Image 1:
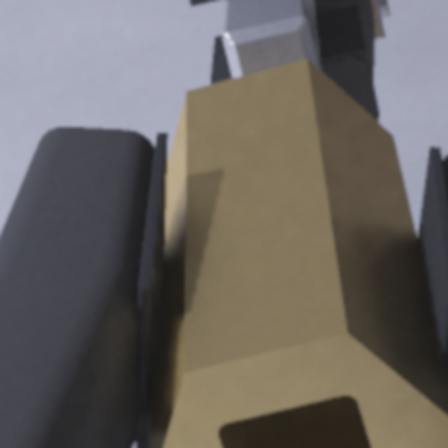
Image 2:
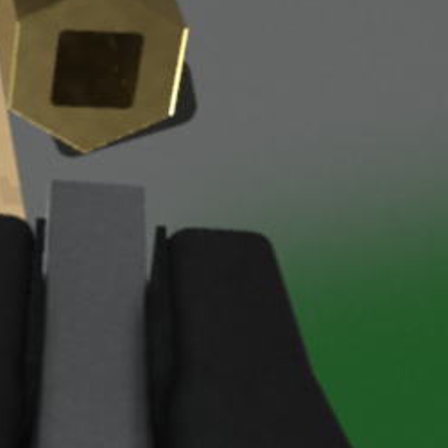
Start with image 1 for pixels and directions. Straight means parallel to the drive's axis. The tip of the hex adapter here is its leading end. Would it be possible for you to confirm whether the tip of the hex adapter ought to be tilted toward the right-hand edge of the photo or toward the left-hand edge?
It ought to be tilted toward the right-hand edge.
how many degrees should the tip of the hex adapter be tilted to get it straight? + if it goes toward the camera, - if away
-8°
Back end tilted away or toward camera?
away
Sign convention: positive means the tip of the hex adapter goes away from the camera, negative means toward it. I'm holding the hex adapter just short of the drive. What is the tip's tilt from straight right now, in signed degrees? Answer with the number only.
-8
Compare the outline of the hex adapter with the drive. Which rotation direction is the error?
Counterclockwise
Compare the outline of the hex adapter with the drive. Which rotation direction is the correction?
Clockwise
